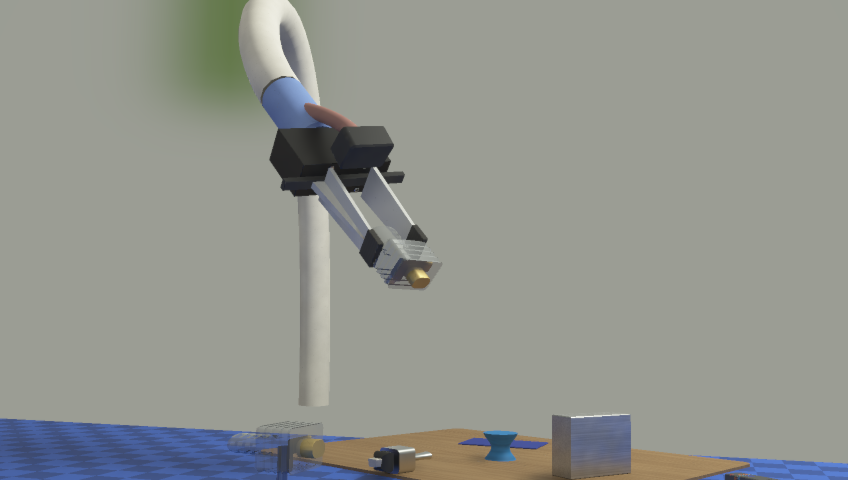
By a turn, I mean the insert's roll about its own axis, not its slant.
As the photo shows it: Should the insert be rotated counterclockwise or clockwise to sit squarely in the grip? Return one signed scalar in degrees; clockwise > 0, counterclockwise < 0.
-13

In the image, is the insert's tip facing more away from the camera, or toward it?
toward
